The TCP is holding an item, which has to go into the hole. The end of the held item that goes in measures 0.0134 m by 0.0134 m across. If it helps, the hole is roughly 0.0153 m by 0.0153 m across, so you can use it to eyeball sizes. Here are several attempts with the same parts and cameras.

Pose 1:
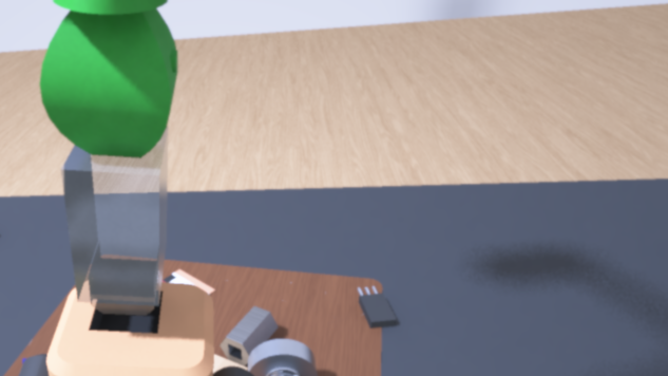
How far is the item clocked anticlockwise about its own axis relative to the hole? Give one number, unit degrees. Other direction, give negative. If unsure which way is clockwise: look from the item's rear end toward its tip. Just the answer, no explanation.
0

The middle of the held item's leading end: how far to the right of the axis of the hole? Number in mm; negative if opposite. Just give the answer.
0.0

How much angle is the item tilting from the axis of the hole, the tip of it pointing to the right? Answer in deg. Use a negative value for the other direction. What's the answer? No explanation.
0

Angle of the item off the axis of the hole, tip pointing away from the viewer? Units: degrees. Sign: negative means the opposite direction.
0

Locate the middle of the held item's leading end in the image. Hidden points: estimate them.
(127, 300)

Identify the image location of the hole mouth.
(127, 309)

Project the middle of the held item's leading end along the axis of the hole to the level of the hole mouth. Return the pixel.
(127, 309)

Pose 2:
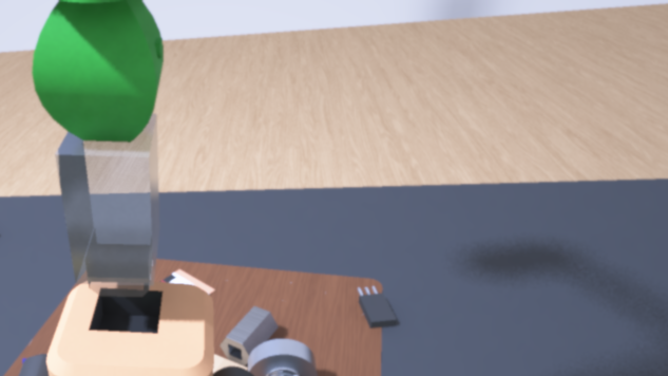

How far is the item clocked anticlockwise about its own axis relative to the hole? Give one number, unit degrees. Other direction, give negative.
1

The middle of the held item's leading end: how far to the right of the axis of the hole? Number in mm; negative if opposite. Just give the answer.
-0.6

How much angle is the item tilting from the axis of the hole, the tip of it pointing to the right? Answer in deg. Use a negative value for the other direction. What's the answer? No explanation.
2

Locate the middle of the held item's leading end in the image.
(123, 283)

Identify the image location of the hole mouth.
(127, 309)

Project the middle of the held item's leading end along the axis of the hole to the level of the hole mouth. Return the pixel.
(124, 293)

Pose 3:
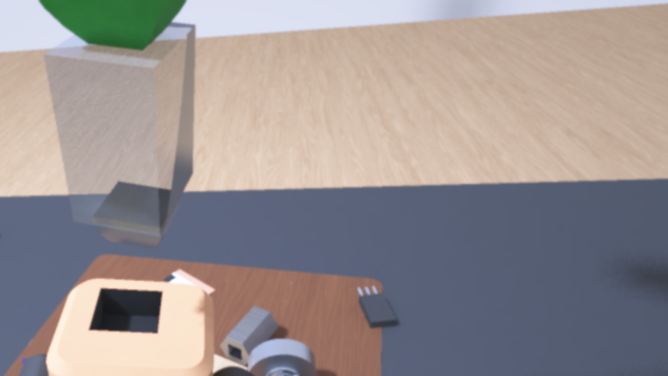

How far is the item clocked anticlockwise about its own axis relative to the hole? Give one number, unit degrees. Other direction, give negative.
-13

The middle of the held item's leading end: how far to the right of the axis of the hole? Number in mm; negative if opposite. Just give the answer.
3.3

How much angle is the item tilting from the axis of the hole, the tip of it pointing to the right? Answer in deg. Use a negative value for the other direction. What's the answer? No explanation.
2

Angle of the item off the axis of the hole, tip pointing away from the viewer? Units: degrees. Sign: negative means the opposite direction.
4

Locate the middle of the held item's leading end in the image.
(140, 231)

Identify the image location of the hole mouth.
(127, 309)

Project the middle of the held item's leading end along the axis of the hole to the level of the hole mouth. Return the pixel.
(142, 310)

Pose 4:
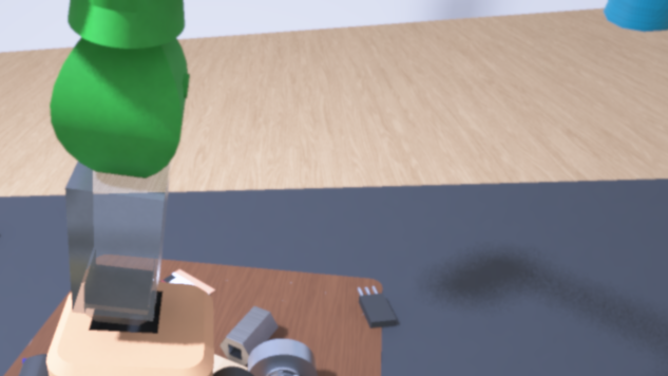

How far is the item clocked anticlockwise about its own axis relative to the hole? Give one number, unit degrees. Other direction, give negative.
0

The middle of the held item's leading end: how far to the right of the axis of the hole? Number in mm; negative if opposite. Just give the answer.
-1.7

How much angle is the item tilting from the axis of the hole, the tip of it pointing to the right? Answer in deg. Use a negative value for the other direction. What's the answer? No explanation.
-4

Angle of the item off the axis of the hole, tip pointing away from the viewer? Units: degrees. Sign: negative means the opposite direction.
3

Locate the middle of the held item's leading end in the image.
(120, 308)

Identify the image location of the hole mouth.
(127, 309)

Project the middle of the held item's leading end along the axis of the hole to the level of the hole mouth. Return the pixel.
(120, 311)

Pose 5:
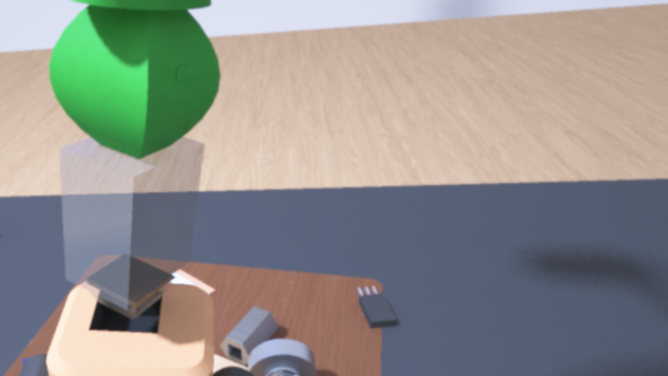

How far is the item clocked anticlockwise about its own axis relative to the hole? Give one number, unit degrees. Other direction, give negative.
-31

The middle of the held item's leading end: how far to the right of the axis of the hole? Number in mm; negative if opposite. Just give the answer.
0.5

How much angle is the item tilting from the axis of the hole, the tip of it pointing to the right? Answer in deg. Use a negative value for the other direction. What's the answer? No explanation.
-4

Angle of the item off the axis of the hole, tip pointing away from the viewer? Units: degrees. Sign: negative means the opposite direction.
-1

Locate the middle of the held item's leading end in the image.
(129, 300)

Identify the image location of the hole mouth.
(127, 309)

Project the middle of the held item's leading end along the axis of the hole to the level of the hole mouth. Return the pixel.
(129, 309)
